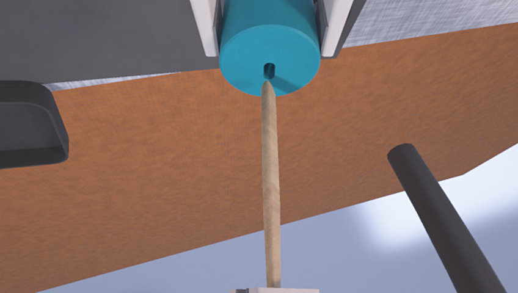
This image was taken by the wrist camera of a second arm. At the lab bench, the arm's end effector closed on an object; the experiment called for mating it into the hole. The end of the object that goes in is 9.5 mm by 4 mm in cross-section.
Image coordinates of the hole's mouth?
(269, 71)
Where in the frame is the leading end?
(268, 84)
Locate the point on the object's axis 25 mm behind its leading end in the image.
(269, 133)
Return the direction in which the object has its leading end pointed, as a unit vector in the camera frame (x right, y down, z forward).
[-0.01, -0.88, 0.47]
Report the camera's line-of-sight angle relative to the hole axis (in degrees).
48.2°
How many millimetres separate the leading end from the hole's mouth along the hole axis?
4 mm
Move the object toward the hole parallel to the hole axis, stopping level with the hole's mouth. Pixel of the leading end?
(268, 77)
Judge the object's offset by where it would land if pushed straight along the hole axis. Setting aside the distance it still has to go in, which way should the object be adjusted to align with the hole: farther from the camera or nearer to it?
Nearer
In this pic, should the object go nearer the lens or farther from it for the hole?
Nearer
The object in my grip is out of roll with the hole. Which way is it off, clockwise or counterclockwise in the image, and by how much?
Counterclockwise, by 25.3°.
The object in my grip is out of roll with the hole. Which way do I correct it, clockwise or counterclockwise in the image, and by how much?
Clockwise, by 25.3°.
